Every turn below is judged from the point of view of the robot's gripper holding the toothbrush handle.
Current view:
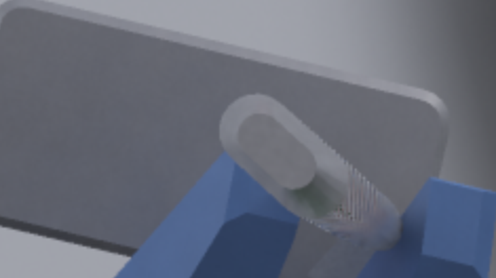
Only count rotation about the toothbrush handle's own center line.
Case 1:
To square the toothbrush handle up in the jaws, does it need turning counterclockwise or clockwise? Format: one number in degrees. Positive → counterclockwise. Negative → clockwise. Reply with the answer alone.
-30
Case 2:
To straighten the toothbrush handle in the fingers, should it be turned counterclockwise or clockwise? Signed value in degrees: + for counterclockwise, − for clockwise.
-30
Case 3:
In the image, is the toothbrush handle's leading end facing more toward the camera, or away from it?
toward
